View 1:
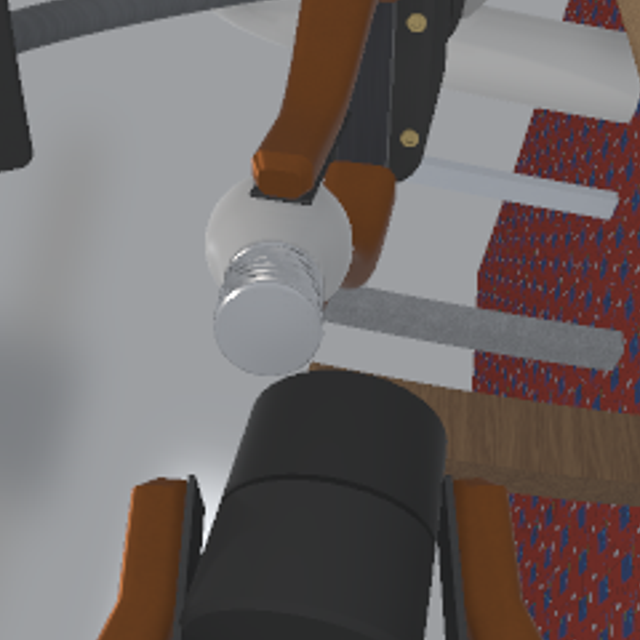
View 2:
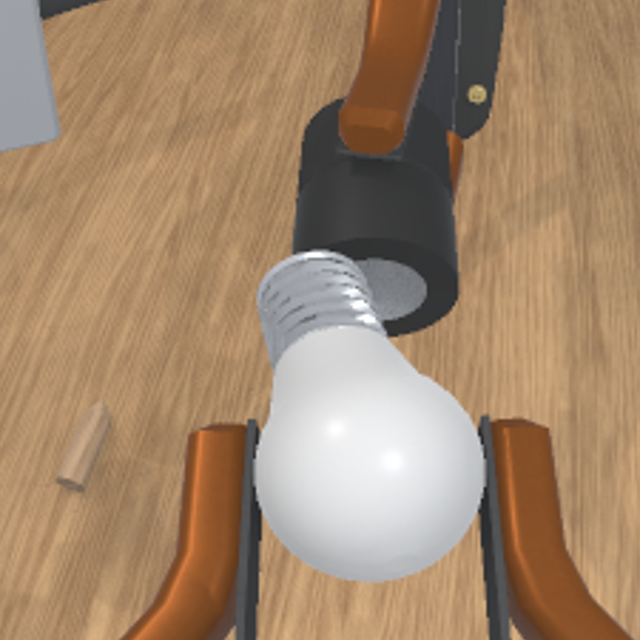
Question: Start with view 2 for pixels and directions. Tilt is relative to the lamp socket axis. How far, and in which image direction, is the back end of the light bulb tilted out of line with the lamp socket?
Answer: 15° to the right

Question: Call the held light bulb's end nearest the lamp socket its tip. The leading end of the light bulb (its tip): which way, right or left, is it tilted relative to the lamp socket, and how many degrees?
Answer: Left, 15°

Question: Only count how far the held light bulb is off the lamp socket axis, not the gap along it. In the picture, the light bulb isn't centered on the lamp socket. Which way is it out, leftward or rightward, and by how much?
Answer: Leftward, 10 mm

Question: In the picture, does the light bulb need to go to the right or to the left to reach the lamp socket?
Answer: It needs to go to the right.

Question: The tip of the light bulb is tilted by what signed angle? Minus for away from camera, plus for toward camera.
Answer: -11°

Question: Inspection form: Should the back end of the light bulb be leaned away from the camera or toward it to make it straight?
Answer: The back end should be leaned 11° away from the camera.

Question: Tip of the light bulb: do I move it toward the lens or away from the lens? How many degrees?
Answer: Toward the lens, 11°

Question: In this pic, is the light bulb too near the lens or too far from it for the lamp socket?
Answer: Too near
